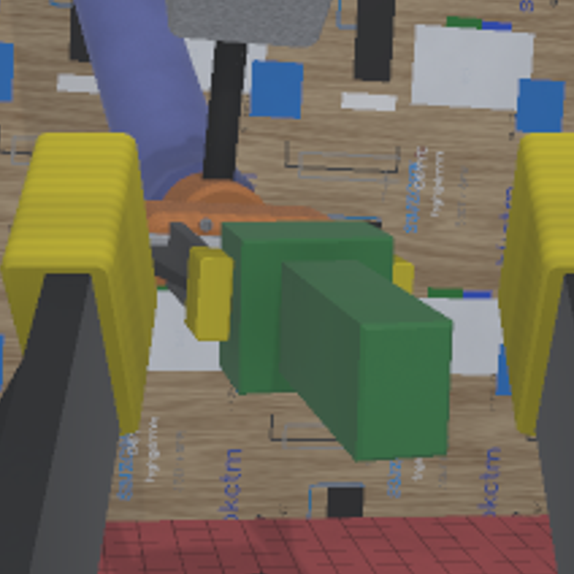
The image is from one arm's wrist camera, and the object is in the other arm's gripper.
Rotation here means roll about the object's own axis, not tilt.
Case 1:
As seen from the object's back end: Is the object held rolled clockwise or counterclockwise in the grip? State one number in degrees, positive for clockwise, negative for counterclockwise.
3

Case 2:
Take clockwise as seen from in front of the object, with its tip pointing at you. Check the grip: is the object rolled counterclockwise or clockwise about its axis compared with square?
Counterclockwise
